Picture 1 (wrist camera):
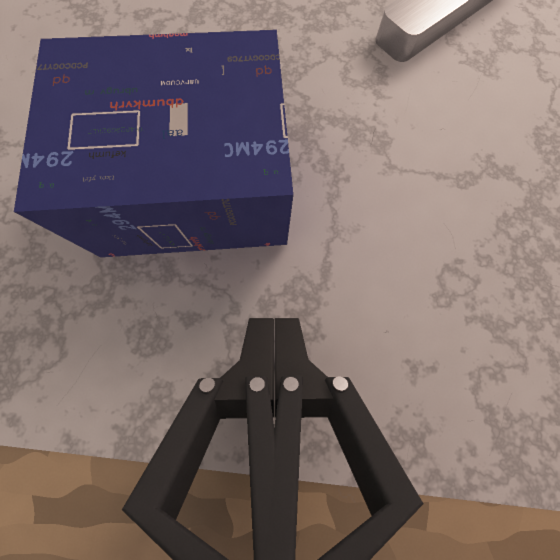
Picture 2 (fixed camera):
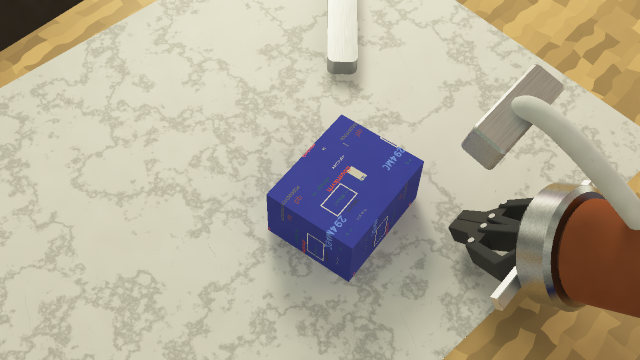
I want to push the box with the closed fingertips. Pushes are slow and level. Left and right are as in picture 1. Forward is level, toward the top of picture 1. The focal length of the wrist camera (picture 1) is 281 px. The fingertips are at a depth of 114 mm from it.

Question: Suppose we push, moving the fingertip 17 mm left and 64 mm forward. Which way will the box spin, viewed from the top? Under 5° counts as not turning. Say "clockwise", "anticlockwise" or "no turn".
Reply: anticlockwise

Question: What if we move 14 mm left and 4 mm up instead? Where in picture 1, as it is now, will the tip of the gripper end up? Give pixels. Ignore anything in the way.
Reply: [238, 328]

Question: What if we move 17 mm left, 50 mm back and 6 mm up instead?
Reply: [224, 476]
